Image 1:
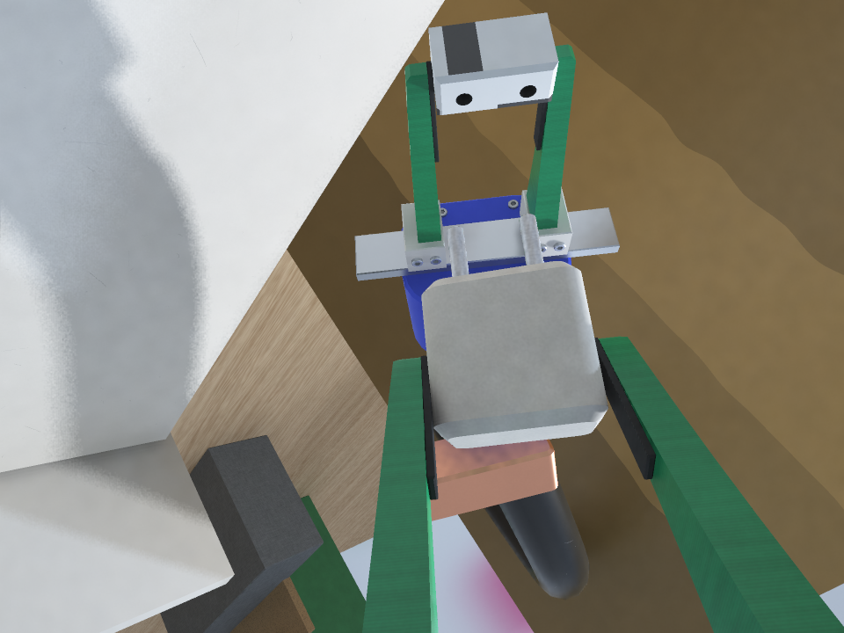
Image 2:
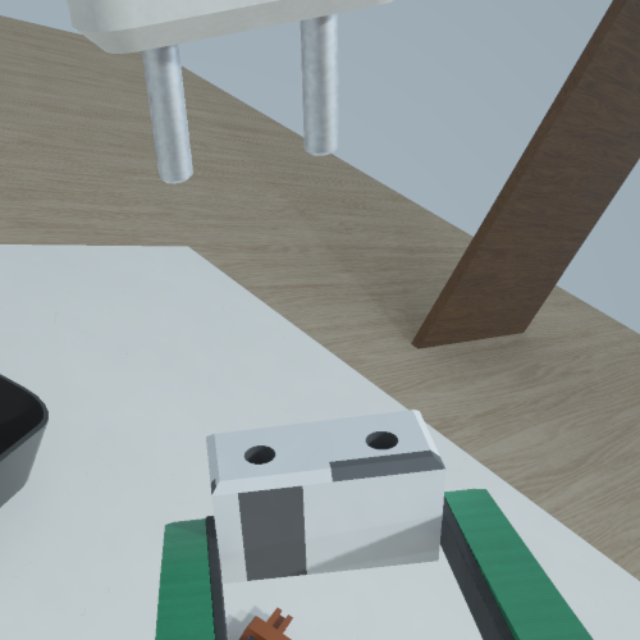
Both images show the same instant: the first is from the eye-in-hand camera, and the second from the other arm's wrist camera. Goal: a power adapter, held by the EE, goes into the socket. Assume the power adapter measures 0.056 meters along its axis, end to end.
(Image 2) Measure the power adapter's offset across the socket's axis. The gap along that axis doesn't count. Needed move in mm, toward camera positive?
2 mm

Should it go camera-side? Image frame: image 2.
Yes.

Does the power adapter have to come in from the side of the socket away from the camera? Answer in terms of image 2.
Yes

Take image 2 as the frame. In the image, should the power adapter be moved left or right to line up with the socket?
Right

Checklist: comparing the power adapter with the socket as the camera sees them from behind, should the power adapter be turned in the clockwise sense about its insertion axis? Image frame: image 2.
Yes

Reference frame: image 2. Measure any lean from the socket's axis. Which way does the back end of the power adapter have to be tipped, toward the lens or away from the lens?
Away from the lens

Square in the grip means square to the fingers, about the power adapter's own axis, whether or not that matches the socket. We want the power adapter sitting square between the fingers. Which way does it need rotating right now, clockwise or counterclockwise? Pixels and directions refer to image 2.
It needs rotating clockwise, by 6°.

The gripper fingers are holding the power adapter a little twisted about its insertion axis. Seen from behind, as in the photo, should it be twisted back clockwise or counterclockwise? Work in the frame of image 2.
Clockwise

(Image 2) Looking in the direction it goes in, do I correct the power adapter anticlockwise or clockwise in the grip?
clockwise
